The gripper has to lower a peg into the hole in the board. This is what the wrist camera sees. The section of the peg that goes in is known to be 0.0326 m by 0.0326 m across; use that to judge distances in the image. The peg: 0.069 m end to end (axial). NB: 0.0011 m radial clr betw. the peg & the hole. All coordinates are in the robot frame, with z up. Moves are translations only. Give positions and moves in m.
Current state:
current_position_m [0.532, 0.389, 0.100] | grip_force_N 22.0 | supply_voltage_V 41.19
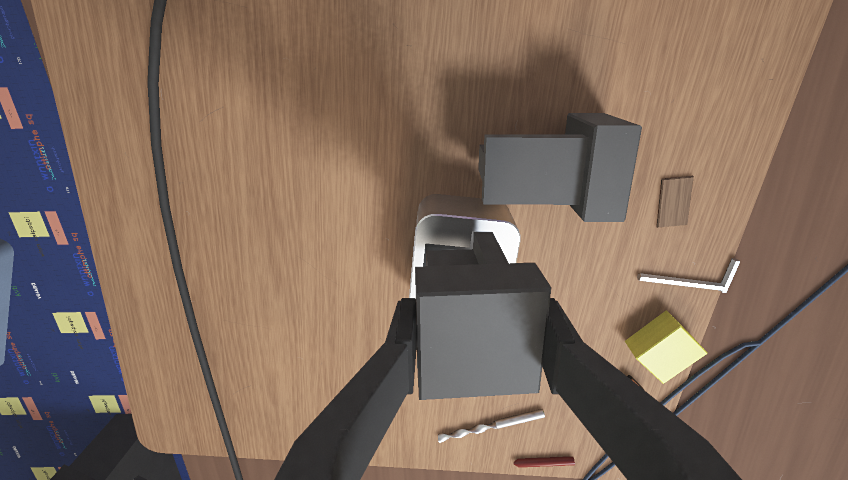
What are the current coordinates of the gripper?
[0.532, 0.389, 0.100]
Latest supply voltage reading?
41.19 V
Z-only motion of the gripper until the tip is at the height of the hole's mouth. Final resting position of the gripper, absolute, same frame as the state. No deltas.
[0.532, 0.389, 0.088]
